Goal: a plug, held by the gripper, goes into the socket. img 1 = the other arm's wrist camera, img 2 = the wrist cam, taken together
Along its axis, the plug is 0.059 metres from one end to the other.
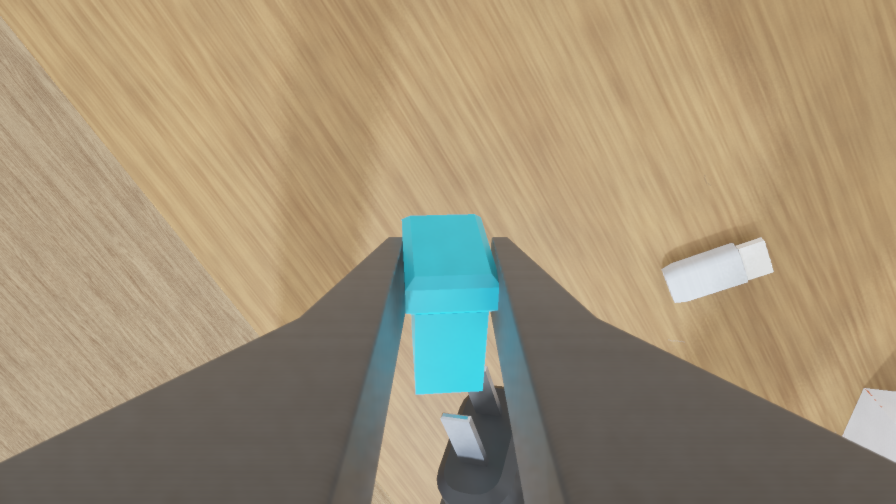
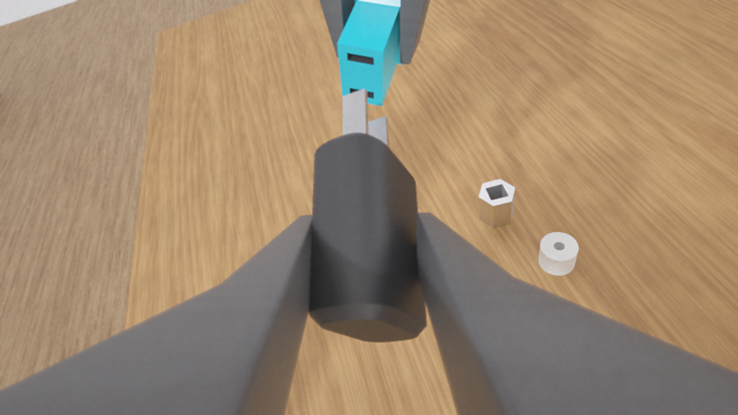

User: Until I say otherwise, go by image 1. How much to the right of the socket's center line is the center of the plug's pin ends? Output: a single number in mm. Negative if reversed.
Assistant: 4.4
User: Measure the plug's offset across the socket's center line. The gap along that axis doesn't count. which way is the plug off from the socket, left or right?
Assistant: right
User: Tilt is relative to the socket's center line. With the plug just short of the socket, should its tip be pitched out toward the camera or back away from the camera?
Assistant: Back away from the camera
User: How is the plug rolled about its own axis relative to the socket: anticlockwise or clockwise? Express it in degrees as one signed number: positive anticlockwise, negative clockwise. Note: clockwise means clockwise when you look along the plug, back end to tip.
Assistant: 25
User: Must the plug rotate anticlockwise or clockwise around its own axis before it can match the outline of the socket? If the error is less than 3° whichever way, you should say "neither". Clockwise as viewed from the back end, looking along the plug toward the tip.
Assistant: clockwise
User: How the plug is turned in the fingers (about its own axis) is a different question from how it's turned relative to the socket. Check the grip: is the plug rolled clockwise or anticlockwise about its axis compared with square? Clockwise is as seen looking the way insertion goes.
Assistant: anticlockwise
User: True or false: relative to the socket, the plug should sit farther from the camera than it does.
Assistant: False
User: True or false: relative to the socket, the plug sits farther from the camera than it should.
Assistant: True
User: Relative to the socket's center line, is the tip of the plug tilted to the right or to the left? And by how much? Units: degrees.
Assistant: 16° left
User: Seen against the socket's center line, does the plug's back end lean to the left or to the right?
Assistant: right
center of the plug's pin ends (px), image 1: [464, 390]
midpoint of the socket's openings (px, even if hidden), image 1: [444, 354]
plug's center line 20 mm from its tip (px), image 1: [484, 442]
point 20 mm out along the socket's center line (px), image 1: [442, 422]
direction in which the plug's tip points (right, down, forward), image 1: [-0.26, -0.76, -0.60]
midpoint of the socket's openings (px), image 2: [361, 76]
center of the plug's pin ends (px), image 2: [366, 107]
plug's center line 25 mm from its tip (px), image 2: [368, 189]
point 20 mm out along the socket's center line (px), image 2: [339, 130]
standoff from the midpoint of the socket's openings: 10.4 mm
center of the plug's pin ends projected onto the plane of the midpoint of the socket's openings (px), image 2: [376, 79]
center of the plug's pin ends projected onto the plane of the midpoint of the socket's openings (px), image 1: [466, 353]
